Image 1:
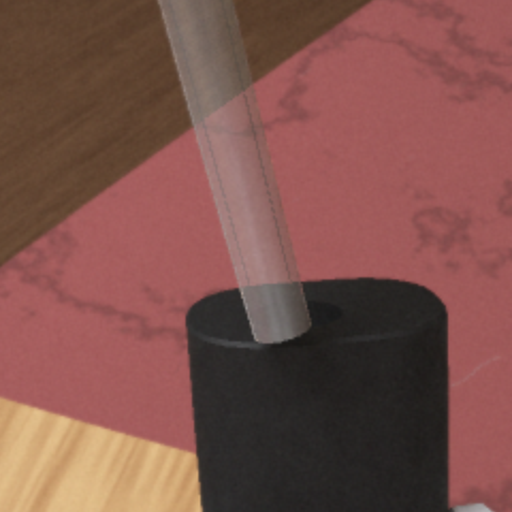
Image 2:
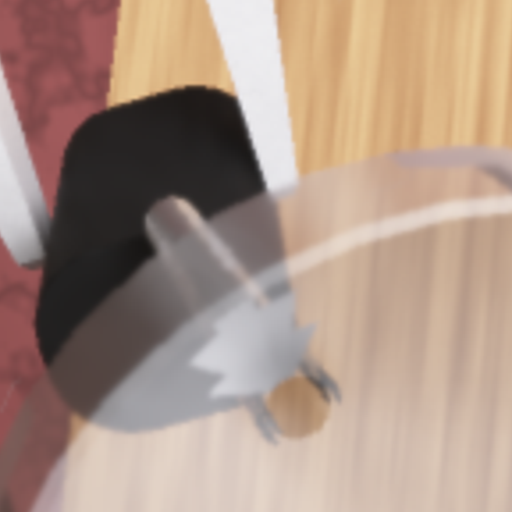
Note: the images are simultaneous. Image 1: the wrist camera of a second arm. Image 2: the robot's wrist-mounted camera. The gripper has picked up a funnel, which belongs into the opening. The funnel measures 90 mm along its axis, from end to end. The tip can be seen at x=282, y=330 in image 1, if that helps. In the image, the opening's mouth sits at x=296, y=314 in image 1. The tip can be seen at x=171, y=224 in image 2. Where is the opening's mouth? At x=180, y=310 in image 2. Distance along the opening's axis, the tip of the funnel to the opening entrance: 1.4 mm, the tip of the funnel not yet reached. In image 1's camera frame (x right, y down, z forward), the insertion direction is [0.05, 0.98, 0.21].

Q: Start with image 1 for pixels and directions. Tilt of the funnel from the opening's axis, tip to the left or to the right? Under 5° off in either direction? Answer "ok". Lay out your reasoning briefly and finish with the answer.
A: Tip at x=282, y=330
20 mm back along its center line: x=223, y=107
If it were straight, that would be at x=270, y=99
The difference has a component of 47.0 px to the left
At about 12.17 px/mm, that's 47.0 / 12.17 = 3.9 mm
Its rear end leans asin(3.9 / 20) = 11° that way, so its tip points to the right
=> Right
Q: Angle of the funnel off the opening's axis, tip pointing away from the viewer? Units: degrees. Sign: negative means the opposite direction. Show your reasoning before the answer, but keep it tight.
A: If it were straight, the funnel would be seen about 72° from end-on
It's seen about 70° from end-on
Its rear end leans 72 - 70 = 2° toward the viewer, so its tip points away from the viewer
=> +2
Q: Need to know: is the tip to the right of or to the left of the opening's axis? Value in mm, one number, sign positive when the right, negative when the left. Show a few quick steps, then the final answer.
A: Tip at x=282, y=330, opening at x=296, y=314
Gap along the axis ≈ 1.4 mm
Pushed straight in, it lands at x=283, y=346
Its miss has a component of 14.1 px to the left
Scale that way ≈ 11.09 px/mm
Offset = 14.1 / 11.09 = 1.3 mm
=> -1.3
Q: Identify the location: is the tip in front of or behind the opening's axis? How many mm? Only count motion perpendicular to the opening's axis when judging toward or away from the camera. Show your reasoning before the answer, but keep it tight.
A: Image 1: tip at x=282, y=330, opening at x=296, y=314
Image 2: tip at x=171, y=224, opening at x=180, y=310
Let g be the gap along the axis, d the offset away from image 1's camera, and s the offset to the right in image 1
s ≈ -1.3 mm
In image 1 it looks -1.4 mm out along the axis: 0.96 g + 0.29 d = -1.4
In image 2 it looks -8.1 mm out along the axis: 0.38 g + 0.9 d + 0.2 s = -8.1
Solving: g = 1.3 mm, d = -9.3 mm
=> 9.3 mm in front
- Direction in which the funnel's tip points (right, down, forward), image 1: [0.24, 0.94, 0.24]
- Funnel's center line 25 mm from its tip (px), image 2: x=226, y=304
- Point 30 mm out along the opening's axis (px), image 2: x=182, y=450
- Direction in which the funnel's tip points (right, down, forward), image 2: [-0.28, -0.14, 0.95]
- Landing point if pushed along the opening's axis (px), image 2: x=171, y=218
